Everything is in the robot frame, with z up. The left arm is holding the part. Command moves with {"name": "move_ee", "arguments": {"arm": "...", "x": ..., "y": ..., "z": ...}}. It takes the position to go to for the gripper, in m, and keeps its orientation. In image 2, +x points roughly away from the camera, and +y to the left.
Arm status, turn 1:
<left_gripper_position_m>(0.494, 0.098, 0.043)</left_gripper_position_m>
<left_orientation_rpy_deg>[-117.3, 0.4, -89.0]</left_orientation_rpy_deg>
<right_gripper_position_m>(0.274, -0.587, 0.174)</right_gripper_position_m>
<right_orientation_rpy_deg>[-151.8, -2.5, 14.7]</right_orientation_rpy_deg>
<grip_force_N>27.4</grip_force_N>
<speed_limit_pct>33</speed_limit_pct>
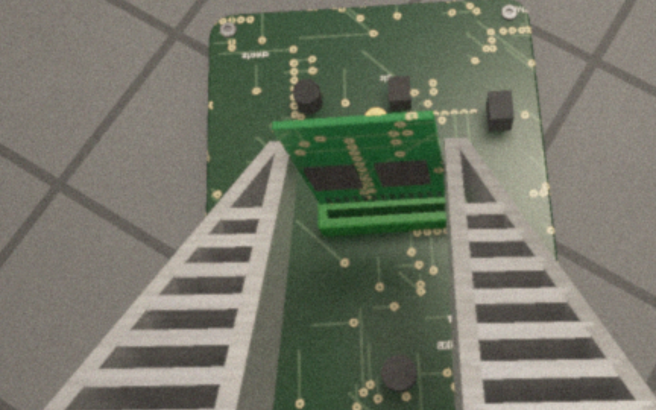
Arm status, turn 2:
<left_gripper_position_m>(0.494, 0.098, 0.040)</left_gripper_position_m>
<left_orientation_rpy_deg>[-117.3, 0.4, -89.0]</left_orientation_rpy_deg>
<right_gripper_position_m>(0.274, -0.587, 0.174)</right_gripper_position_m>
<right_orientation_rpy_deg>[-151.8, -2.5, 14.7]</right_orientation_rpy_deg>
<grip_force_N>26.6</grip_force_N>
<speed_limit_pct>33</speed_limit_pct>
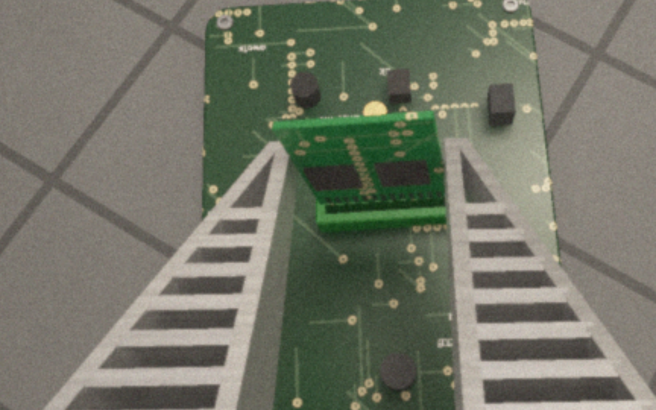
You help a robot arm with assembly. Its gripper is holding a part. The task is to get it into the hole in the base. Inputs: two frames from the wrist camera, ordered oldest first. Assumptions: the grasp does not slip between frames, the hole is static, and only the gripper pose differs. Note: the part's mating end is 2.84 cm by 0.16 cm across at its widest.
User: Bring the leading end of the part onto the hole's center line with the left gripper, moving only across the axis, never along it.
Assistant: {"name": "move_ee", "arguments": {"arm": "left", "x": 0.496, "y": 0.098, "z": 0.040}}
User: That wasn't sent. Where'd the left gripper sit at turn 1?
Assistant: (0.494, 0.098, 0.043)
